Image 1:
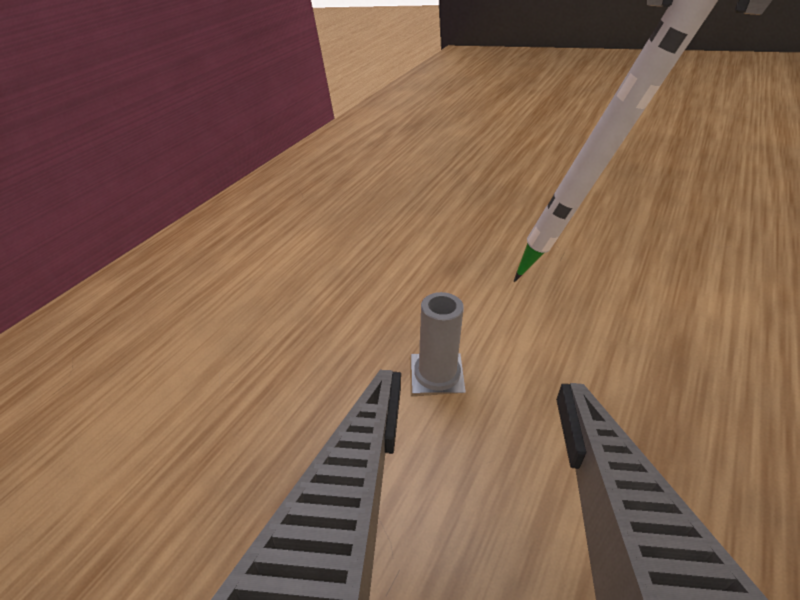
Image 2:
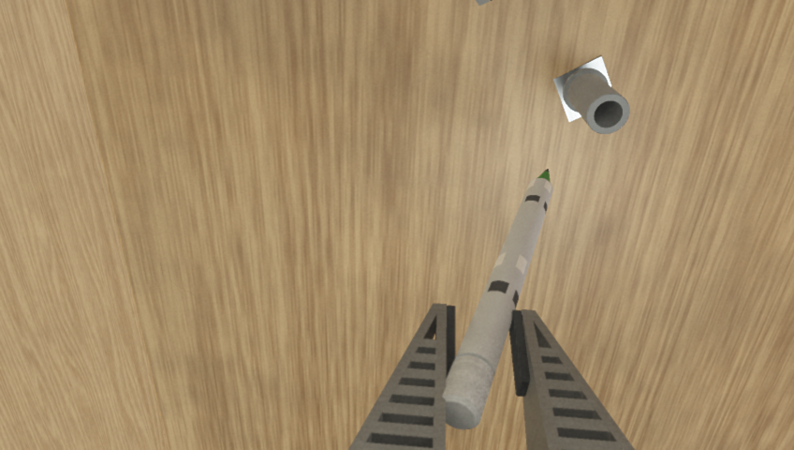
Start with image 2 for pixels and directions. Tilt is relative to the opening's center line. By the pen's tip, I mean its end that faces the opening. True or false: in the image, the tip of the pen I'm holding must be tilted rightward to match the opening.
False
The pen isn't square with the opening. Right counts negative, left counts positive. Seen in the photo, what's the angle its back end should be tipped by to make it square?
-17°
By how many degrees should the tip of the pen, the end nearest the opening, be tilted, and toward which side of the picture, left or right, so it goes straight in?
17° to the left
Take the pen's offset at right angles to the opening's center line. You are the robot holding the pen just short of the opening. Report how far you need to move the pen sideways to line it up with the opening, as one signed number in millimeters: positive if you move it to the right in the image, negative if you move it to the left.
+23 mm
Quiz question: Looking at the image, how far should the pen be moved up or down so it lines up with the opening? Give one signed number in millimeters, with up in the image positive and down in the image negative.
+25 mm
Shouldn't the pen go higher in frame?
Yes
